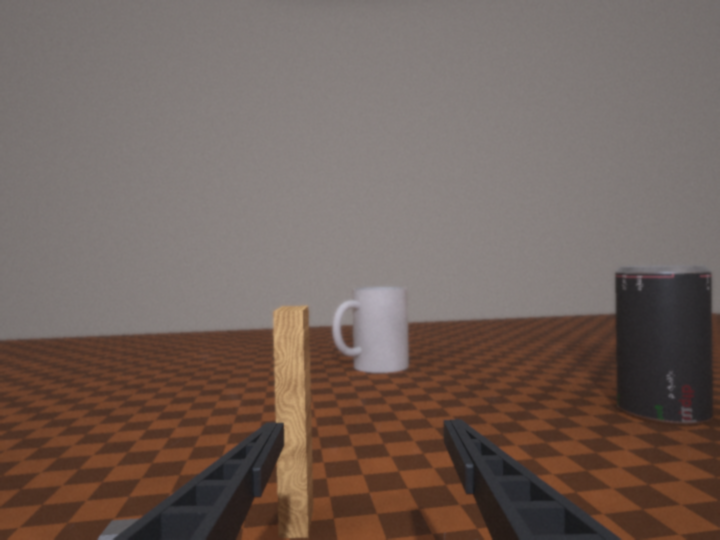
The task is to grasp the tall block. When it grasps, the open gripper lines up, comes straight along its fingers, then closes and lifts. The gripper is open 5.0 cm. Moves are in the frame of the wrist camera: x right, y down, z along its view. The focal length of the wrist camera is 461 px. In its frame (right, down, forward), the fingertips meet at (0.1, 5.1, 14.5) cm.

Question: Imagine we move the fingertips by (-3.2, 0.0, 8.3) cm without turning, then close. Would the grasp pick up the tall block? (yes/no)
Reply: yes

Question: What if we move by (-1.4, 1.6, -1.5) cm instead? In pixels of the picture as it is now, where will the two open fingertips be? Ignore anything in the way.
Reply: (226, 511) and (403, 508)

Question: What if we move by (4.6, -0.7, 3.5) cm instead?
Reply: (415, 384) and (543, 382)

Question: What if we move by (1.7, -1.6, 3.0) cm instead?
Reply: (343, 363) and (474, 360)

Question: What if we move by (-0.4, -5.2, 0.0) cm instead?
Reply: (272, 267) and (431, 264)

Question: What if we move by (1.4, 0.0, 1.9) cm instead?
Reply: (333, 414) and (474, 412)

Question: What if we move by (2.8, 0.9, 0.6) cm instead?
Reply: (371, 455) and (524, 453)
